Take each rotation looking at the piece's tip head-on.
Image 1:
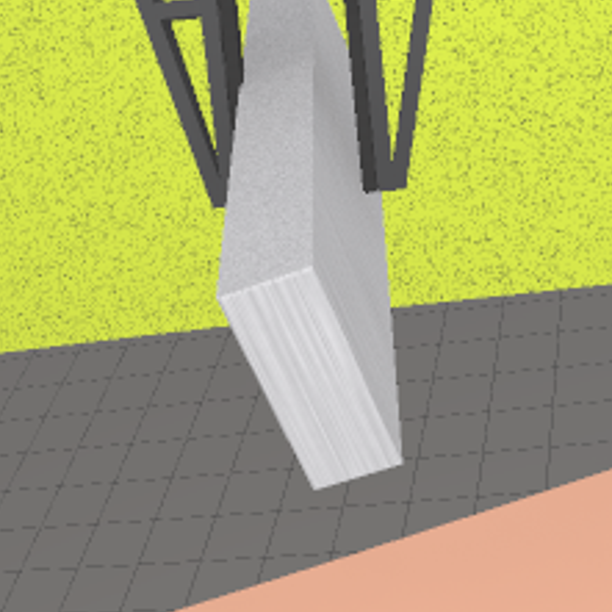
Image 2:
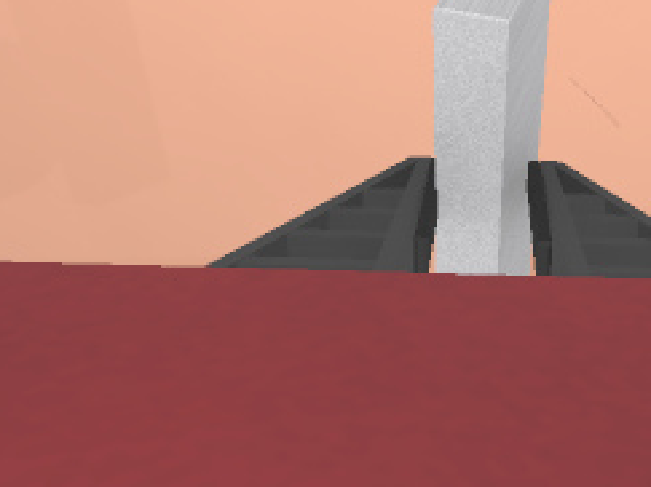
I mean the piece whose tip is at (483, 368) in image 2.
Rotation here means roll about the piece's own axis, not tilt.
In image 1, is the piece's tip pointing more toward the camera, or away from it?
Toward
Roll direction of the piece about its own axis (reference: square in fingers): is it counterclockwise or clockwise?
Counterclockwise
